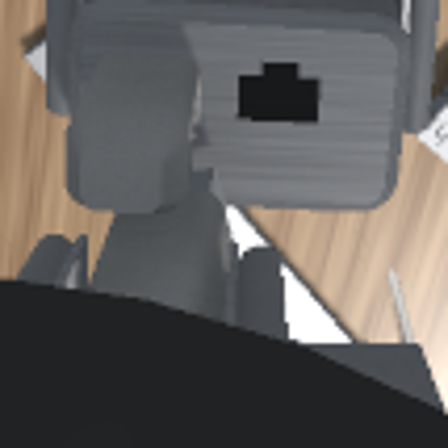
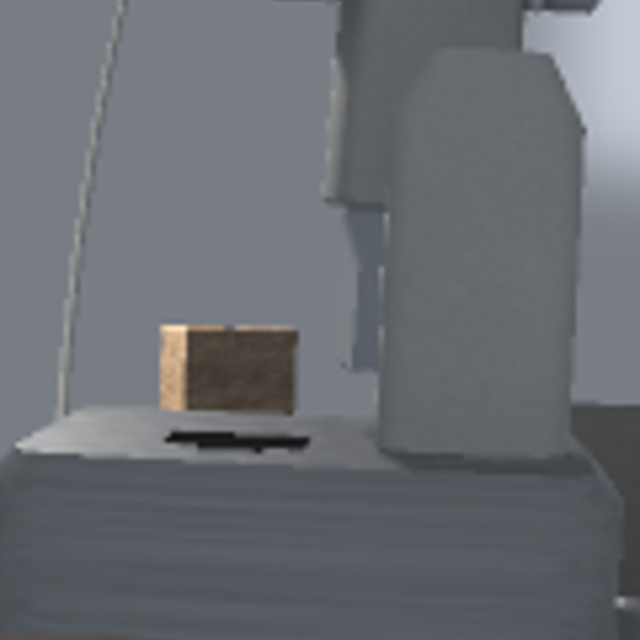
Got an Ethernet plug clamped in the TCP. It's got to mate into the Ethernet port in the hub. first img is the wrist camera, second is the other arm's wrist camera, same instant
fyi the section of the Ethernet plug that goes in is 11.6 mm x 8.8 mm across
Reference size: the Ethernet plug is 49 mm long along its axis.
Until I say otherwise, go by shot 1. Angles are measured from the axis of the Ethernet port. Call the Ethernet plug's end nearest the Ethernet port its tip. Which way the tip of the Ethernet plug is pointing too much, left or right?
It points too much to the right.
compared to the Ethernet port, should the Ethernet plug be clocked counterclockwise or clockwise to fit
clockwise
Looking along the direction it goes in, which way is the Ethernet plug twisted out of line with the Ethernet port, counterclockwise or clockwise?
It's twisted 18° counterclockwise out of line.
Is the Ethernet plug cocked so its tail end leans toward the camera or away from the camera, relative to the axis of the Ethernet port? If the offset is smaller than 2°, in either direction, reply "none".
none
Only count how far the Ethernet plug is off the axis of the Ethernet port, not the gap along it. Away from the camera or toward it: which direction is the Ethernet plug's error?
Away from the camera.
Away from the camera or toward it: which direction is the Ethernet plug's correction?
Toward the camera.
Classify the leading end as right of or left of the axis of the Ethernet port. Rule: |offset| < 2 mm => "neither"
left
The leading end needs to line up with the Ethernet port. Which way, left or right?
right
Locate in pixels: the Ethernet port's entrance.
(278, 99)
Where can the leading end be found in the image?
(184, 193)
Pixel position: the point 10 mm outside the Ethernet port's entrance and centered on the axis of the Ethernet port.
(279, 122)
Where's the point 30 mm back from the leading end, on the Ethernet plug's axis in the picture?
(162, 287)
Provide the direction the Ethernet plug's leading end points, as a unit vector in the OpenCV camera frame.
[-0.03, -0.29, 0.96]
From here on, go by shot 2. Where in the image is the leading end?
(401, 368)
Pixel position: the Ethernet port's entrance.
(237, 440)
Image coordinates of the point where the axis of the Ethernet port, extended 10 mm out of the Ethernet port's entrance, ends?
(240, 324)
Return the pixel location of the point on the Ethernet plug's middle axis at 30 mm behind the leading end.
(427, 54)
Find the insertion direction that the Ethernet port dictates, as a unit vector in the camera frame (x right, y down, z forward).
[-0.05, 0.99, 0.10]
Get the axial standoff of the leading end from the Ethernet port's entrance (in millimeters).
5.3 mm
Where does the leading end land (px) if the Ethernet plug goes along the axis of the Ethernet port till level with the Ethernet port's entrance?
(398, 424)
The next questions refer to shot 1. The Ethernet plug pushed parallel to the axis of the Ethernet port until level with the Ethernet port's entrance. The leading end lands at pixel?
(186, 179)
